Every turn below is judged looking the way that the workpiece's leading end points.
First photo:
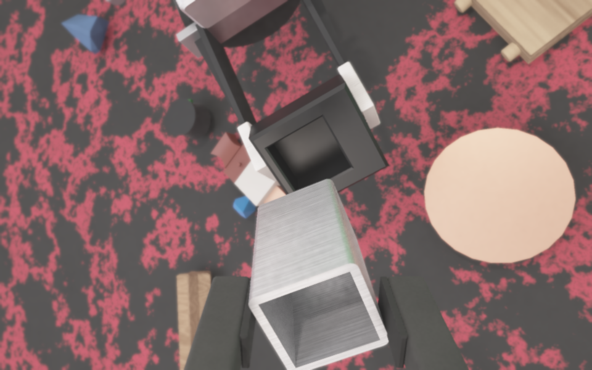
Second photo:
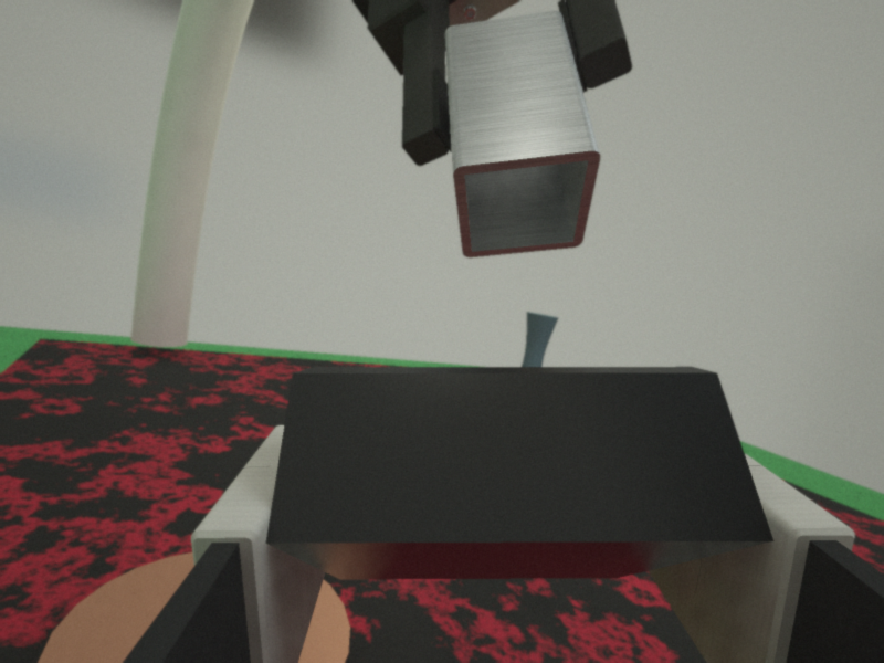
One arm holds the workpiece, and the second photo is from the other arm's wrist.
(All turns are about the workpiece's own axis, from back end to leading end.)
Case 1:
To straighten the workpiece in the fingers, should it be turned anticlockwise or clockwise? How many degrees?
23° clockwise
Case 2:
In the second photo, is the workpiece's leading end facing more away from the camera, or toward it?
toward
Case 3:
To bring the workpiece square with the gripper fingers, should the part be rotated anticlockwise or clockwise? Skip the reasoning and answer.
clockwise
